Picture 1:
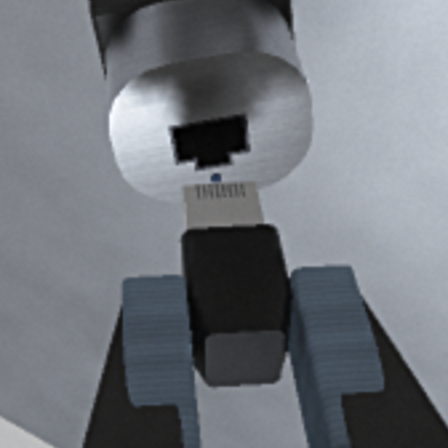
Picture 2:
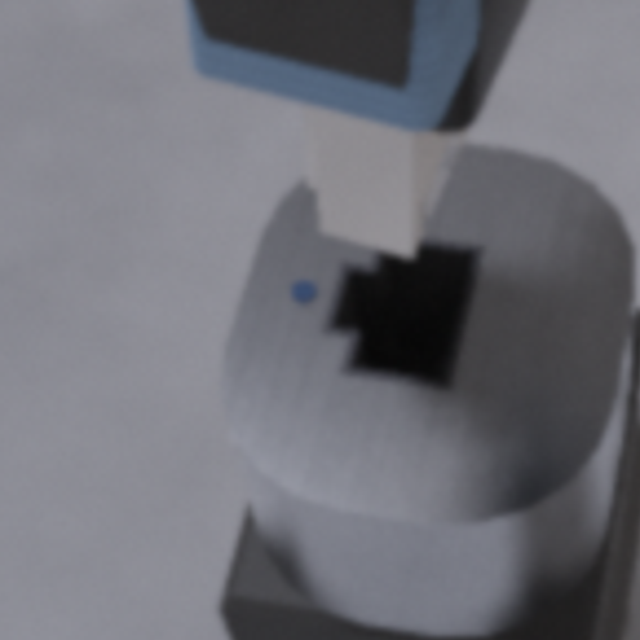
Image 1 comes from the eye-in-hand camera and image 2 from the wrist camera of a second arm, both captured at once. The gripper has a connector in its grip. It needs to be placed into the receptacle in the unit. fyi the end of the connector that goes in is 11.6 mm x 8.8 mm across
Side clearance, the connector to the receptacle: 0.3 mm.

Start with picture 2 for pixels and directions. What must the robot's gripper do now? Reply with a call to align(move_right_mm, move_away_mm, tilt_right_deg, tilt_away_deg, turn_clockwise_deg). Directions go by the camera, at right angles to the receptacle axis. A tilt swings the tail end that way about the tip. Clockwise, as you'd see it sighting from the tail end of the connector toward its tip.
align(0.5, -0.5, -3, 0, -7)
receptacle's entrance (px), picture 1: [210, 139]
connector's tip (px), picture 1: [218, 198]
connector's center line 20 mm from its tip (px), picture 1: [232, 284]
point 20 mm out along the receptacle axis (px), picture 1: [224, 216]
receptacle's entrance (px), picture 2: [413, 309]
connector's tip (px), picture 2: [395, 184]
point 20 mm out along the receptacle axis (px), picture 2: [398, 142]
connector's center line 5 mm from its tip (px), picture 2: [394, 138]
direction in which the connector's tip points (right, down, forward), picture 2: [-0.08, 0.53, 0.84]
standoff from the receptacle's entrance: 15 mm
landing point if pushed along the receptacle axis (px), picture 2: [406, 303]
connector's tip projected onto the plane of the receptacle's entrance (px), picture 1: [208, 142]
